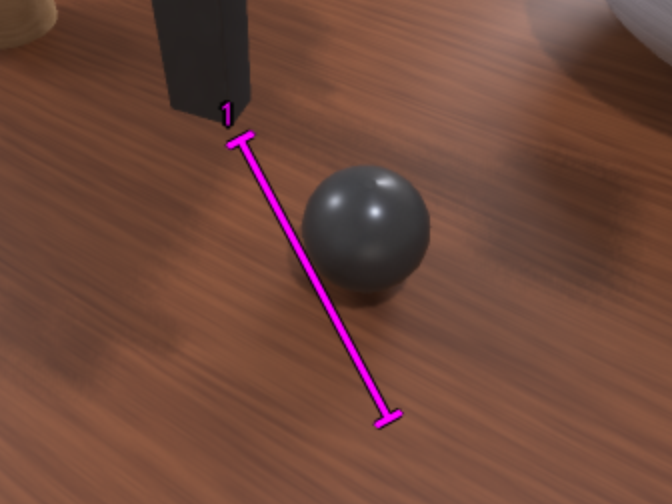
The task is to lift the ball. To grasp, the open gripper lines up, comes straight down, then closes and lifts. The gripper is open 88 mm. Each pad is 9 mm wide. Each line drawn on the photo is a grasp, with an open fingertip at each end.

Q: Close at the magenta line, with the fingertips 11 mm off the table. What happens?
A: A finger catches its edge, and pushes it aside.
